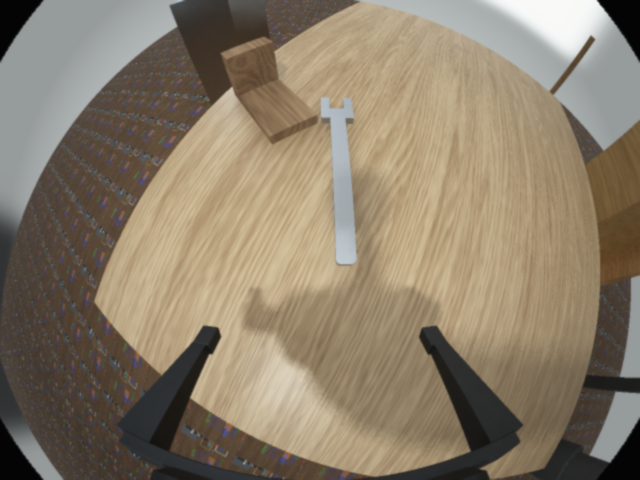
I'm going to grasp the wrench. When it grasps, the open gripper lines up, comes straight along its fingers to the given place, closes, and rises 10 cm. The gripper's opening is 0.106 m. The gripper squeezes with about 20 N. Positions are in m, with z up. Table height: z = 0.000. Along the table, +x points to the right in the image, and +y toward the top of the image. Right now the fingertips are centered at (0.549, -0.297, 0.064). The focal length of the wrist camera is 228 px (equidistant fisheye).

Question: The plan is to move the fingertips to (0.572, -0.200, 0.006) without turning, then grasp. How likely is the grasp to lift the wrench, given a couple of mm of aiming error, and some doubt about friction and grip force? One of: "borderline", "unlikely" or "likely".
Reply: likely

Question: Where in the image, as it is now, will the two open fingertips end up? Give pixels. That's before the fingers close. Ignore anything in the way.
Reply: (284, 208) and (406, 209)

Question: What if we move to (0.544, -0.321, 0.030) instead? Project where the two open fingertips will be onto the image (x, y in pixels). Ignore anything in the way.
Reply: (235, 361) and (392, 362)

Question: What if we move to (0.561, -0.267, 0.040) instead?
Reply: (256, 282) and (419, 281)
